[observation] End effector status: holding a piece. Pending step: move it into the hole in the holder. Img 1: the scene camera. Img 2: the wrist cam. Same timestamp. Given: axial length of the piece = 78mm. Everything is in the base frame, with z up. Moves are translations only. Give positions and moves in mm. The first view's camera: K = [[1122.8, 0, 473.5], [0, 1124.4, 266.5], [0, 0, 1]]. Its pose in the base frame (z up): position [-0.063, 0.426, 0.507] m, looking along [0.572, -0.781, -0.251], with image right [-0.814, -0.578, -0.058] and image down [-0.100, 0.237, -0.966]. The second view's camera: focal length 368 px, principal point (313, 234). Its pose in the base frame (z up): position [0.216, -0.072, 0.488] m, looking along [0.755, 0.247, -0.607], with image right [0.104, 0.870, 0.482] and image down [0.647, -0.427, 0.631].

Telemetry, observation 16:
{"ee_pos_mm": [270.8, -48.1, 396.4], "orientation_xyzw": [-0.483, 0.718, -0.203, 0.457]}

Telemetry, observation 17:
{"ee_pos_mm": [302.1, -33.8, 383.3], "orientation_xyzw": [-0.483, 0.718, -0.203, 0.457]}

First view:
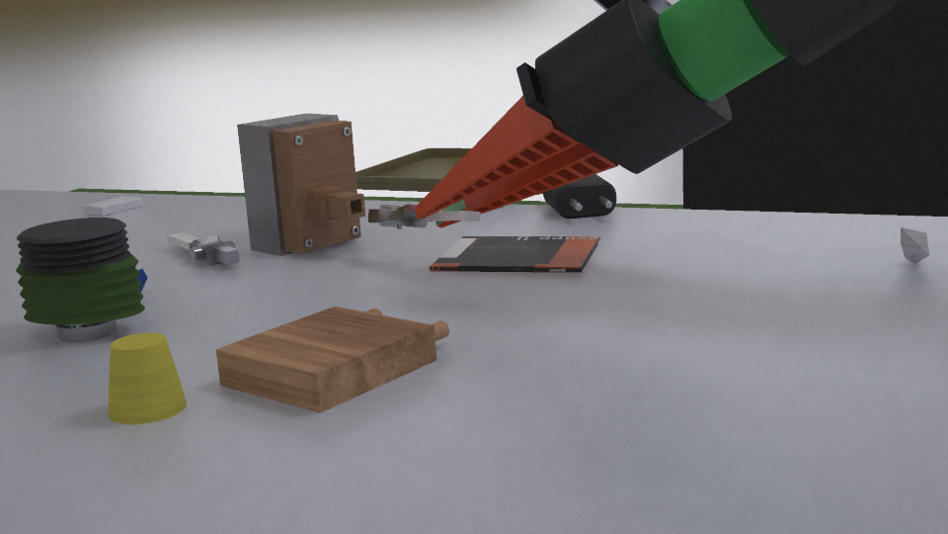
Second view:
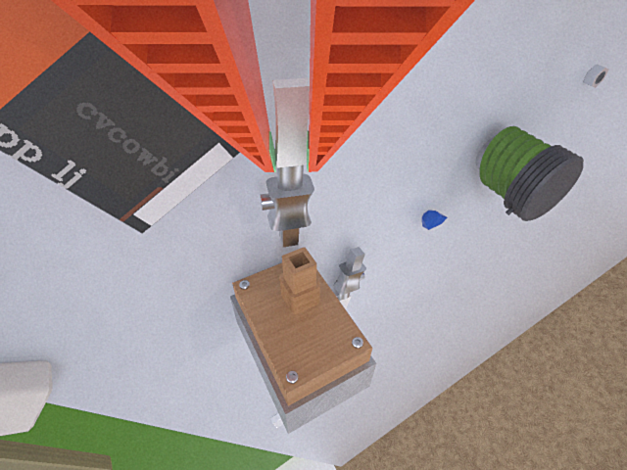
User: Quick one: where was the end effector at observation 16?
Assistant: [270.8, -48.1, 396.4]
